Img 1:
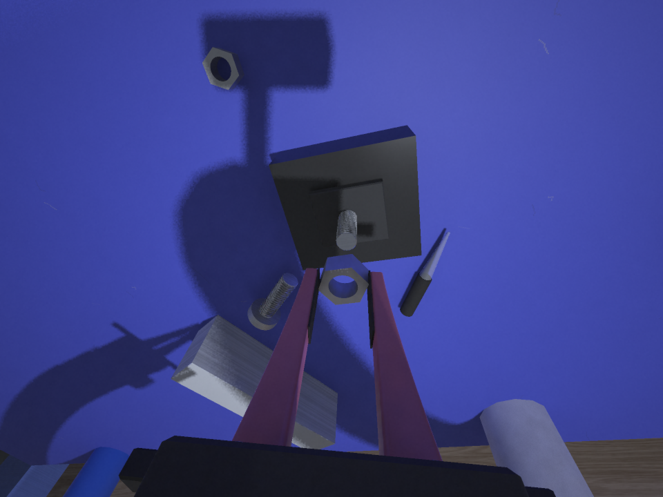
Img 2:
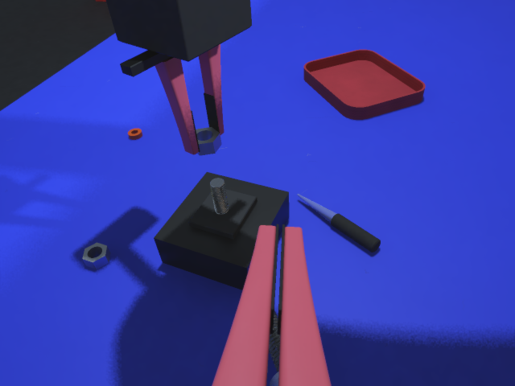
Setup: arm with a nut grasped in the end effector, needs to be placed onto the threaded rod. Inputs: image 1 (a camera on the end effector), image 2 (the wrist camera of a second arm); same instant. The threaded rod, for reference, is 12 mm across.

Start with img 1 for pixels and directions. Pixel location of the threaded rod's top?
(346, 242)
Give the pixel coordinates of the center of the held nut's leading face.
(344, 272)
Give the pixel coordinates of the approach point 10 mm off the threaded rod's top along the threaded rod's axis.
(346, 252)
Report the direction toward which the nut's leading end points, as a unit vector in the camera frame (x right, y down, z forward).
[0.10, -0.54, 0.84]
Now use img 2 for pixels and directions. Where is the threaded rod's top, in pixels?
(217, 182)
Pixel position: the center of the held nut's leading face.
(206, 146)
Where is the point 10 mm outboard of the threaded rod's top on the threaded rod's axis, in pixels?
(215, 172)
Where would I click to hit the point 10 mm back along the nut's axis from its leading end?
(204, 135)
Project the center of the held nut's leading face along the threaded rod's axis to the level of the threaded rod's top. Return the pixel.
(212, 180)
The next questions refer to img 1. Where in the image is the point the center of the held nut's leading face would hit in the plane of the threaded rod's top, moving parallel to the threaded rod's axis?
(346, 235)
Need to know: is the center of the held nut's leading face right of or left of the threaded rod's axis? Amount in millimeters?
left, 0.4 mm
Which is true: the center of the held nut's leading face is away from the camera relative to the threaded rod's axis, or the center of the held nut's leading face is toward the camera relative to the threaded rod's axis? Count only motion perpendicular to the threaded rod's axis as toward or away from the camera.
toward
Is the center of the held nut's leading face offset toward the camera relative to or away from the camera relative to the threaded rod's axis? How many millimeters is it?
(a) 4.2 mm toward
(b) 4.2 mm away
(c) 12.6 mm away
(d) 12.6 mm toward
a
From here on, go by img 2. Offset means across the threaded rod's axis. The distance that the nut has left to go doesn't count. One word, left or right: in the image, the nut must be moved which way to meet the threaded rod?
right
